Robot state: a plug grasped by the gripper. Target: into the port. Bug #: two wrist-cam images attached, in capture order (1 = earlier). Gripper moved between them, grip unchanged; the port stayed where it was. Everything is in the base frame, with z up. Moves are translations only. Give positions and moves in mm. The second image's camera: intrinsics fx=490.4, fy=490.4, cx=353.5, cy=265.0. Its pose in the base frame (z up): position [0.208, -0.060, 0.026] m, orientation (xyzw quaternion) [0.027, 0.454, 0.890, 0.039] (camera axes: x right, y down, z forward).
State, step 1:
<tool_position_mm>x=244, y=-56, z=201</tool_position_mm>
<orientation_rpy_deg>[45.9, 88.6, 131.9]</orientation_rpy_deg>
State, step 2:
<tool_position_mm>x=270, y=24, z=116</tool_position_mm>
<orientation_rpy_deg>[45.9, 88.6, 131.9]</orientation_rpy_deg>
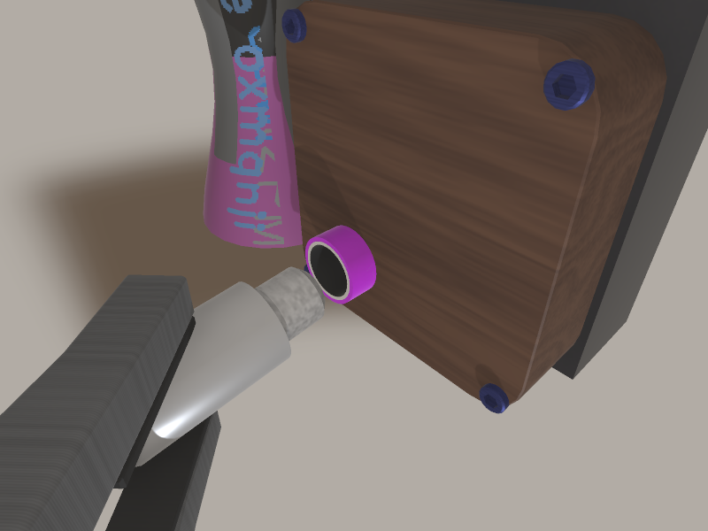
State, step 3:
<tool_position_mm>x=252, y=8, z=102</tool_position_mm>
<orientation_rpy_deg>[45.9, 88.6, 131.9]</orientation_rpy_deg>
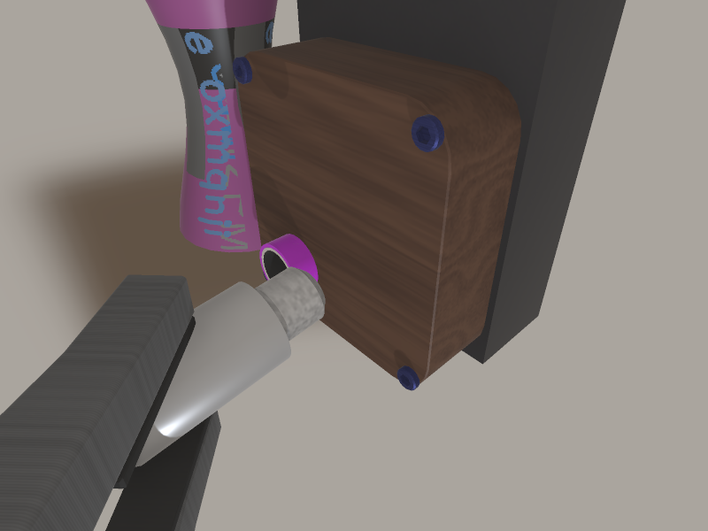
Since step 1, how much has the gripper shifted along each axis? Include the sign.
x=8, y=64, z=-99
